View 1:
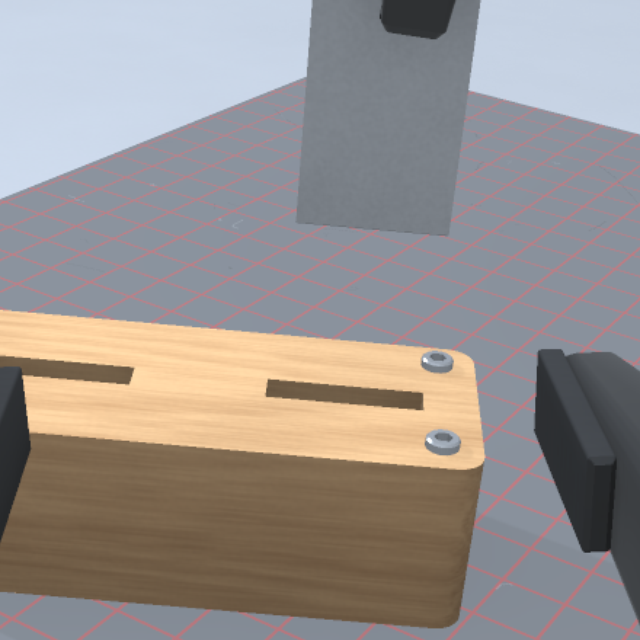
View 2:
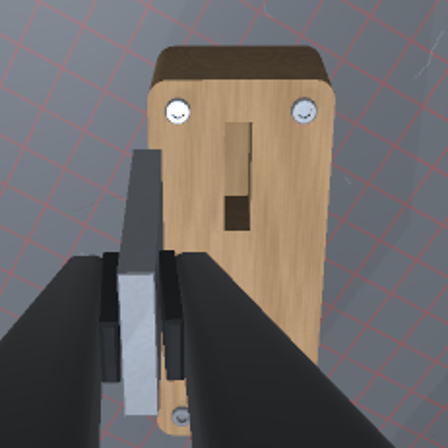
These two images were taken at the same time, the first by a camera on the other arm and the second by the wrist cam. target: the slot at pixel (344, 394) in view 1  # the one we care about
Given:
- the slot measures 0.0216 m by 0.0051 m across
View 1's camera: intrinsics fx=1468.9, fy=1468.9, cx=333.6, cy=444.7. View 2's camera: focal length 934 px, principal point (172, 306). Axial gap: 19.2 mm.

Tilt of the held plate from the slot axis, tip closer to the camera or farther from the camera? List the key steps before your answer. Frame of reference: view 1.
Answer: Tip at (372, 223)
20 mm back along its center line: (386, 84)
If it were straight, that would be at (387, 82)
The difference has a component of 1.8 px closer to the camera
At about 2.25 px/mm, that's 1.8 / 2.25 = 0.8 mm
Its tail end leans asin(0.8 / 20) = 2° that way, so its tip points farther from the camera
Final answer: farther
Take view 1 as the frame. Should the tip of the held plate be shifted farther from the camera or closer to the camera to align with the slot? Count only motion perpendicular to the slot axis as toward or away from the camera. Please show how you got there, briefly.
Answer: View 1: tip at (372, 223), slot at (344, 394)
View 2: tip at (149, 209), slot at (237, 178)
Let g be the gap along the axis, d the offset away from view 1's camera, and s the offset to the right in view 1
s ≈ 1.3 mm
In view 1 it looks 24.2 mm out along the axis: 0.88 g + 0.48 d = 24.2
In view 2 it looks -15.1 mm across the axis (right is positive): -1.0 d + 0.08 s = -15.1
Solving: g = 19.2 mm, d = 15.2 mm
Final answer: closer
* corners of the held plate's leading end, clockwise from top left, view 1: (297, 209), (447, 222), (448, 236), (295, 223)
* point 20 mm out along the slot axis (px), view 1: (358, 260)
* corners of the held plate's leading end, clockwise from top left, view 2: (133, 149), (161, 148), (164, 265), (137, 265)
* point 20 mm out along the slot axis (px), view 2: (239, 221)
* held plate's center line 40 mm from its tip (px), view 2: (140, 328)
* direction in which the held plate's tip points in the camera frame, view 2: [0.01, -0.48, 0.88]
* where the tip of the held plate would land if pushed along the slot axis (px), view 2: (156, 168)
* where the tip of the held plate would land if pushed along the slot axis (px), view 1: (359, 345)
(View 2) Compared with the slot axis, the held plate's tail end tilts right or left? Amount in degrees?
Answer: right, 2 degrees
